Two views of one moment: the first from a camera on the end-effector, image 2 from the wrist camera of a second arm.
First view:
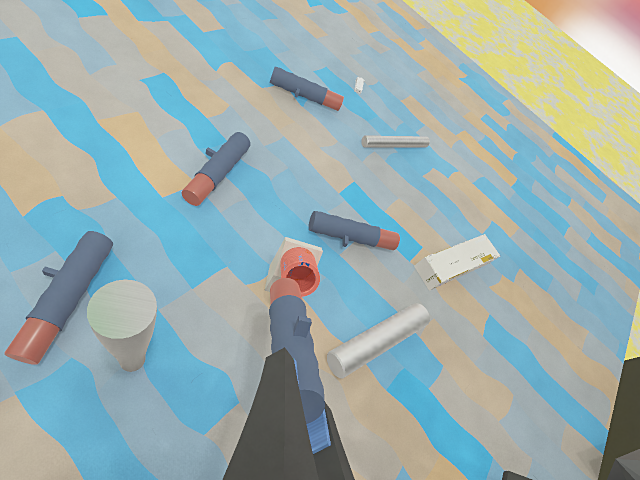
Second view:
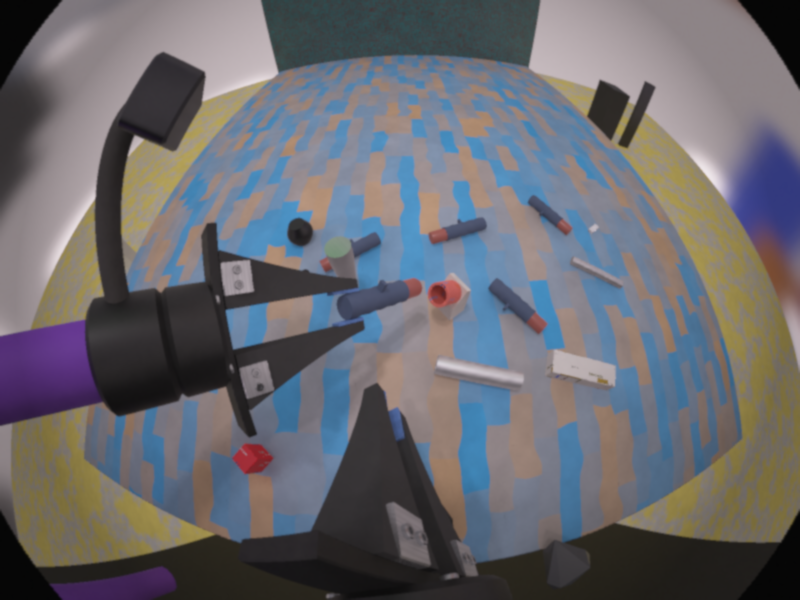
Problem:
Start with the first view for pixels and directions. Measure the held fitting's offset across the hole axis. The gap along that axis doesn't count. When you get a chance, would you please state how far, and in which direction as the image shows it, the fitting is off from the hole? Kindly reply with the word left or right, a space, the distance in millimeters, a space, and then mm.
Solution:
left 10.4 mm

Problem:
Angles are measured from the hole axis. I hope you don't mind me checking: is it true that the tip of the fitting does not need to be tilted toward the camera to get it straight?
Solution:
Yes

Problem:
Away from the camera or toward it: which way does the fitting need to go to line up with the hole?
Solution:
away

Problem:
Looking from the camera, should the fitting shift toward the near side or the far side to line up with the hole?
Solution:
Far side

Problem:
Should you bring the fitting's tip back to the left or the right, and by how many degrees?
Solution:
The right, 1.6°
